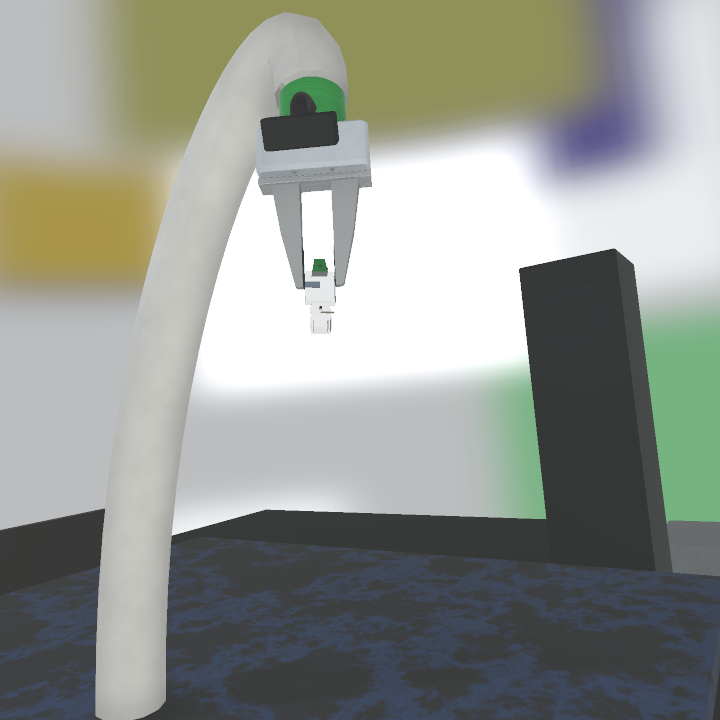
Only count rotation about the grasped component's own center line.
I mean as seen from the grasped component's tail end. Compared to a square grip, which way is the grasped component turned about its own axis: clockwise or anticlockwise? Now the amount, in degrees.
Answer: 10 degrees anticlockwise

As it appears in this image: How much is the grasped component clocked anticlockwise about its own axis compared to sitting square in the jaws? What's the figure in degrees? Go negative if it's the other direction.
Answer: -10
